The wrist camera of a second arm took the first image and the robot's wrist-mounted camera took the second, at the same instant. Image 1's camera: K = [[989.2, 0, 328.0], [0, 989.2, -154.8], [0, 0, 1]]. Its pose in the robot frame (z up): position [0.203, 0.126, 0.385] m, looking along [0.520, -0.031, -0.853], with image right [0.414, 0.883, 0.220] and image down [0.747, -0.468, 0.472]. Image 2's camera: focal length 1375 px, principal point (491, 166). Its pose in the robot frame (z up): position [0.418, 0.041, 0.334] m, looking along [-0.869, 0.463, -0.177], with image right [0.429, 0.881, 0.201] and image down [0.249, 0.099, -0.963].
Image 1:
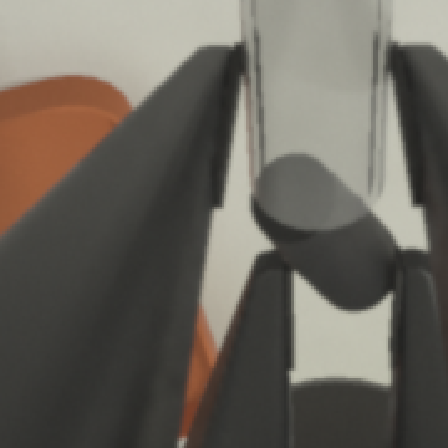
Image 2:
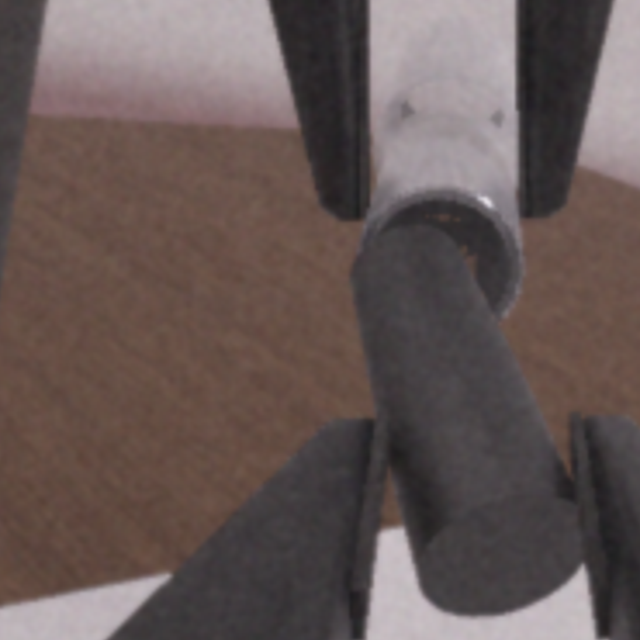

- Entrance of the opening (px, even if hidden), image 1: (317, 175)
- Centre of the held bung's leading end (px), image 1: (292, 196)
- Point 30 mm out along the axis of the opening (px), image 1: (318, 321)
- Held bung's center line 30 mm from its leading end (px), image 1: (346, 253)
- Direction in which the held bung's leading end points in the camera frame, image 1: [-0.25, -0.56, -0.79]
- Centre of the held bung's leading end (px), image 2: (406, 271)
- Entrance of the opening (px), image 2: (439, 268)
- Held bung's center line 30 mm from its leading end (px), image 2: (486, 502)
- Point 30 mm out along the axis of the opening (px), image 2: (430, 377)
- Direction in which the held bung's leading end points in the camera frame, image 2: [-0.27, -0.56, 0.78]
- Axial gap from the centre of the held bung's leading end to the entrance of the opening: 3.2 mm
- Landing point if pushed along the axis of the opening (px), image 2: (407, 262)
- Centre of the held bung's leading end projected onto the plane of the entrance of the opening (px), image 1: (291, 179)
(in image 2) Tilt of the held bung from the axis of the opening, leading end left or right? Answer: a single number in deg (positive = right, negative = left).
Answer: -18
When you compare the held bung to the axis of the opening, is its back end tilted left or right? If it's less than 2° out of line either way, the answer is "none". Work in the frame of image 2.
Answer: Right
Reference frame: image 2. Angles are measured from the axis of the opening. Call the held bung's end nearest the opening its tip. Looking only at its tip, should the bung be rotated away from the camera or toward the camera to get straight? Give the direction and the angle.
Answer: Away from the camera, 21°
